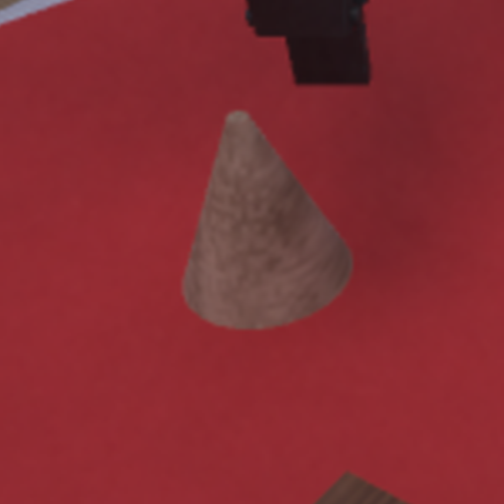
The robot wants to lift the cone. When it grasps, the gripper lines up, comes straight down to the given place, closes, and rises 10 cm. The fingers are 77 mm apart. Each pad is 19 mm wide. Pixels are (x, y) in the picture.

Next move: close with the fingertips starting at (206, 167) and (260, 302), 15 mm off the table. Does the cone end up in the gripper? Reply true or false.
true
